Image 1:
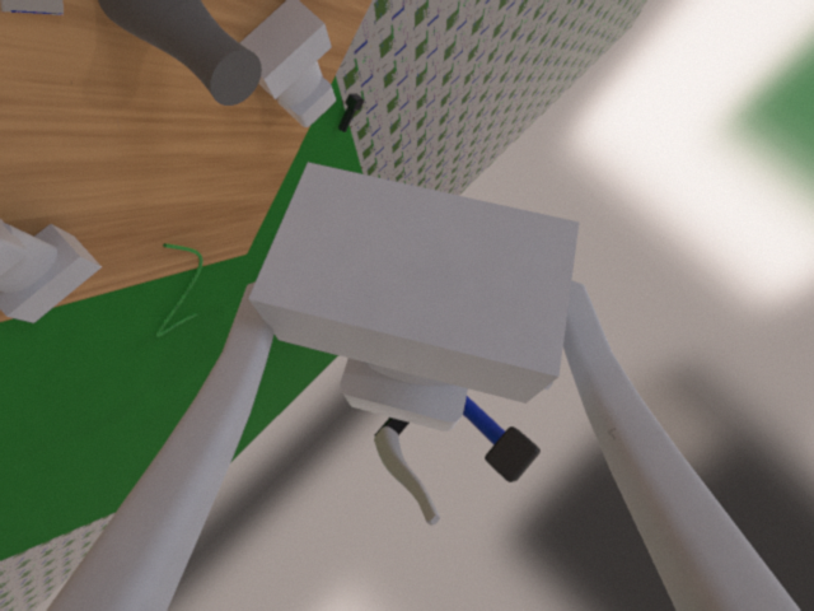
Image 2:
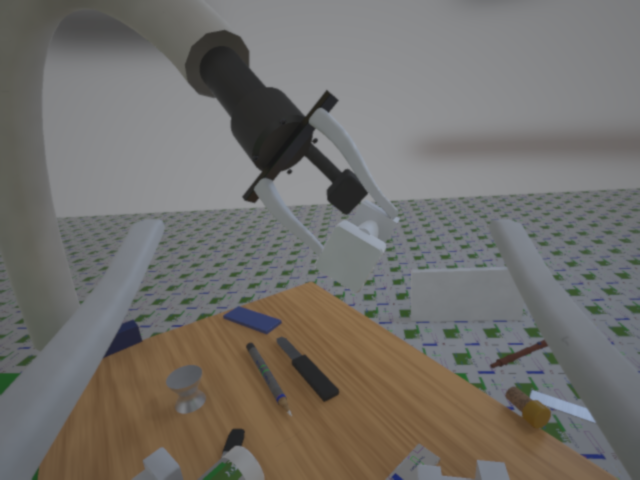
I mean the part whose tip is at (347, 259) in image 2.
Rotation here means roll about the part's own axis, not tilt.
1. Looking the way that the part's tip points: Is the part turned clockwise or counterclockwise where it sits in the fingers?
Clockwise

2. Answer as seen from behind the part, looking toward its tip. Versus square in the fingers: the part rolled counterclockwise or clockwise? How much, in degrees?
Clockwise, 15°
